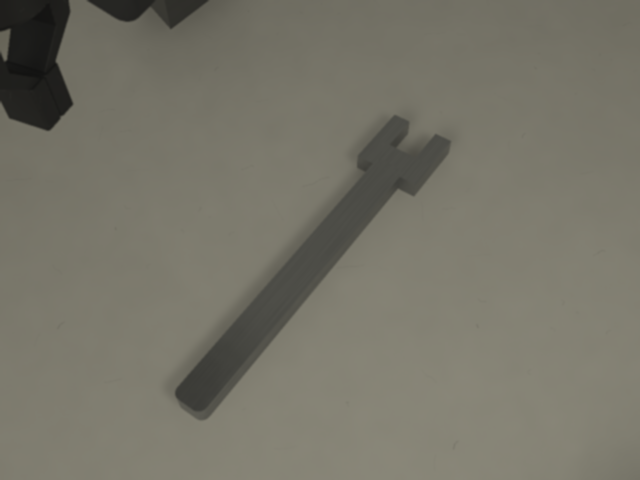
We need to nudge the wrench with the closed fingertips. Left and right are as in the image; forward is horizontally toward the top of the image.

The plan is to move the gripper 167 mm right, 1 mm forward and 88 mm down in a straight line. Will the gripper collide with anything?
No.
